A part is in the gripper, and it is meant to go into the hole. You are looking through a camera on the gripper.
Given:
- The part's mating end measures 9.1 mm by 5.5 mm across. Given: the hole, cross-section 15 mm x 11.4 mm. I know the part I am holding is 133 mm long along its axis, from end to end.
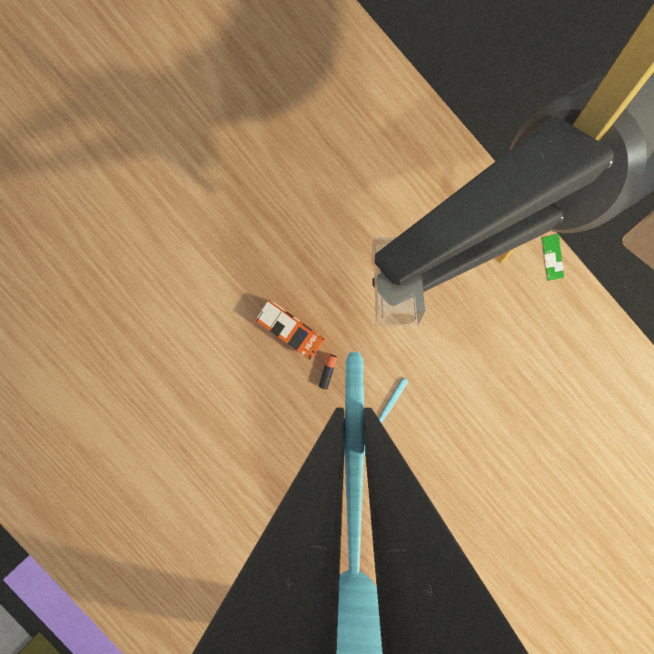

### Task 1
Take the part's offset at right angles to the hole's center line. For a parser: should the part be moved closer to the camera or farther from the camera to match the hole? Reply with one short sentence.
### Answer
It should be moved closer to the camera.
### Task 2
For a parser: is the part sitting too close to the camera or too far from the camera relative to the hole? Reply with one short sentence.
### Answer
It is too far from the camera.
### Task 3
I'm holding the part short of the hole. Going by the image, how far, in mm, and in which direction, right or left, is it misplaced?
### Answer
21.8 mm, left
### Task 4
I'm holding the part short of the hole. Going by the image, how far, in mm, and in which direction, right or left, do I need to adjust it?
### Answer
21.8 mm, right
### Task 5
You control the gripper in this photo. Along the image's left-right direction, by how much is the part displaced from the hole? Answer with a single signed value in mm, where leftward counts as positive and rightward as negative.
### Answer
+21.8 mm
